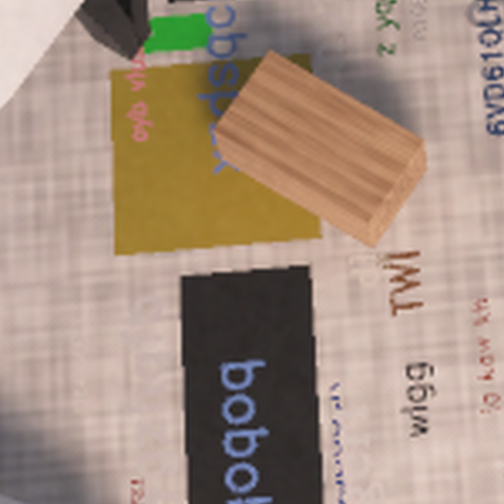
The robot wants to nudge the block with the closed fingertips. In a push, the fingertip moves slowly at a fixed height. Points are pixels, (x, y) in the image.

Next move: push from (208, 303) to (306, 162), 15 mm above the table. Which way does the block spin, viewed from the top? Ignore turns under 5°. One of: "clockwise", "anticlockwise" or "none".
none
